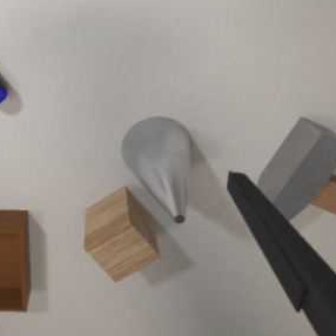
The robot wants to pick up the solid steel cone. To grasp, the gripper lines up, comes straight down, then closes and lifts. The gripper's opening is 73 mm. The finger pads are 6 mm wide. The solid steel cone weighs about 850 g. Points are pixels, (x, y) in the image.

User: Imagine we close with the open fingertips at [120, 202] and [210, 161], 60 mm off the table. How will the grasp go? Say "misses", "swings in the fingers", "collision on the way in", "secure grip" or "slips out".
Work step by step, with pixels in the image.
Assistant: Way in: clear.
The fingers overlap it by 15 mm from their tips.
They meet a corner or a slope.
That's too steep for friction to hold.
Answer: slips out
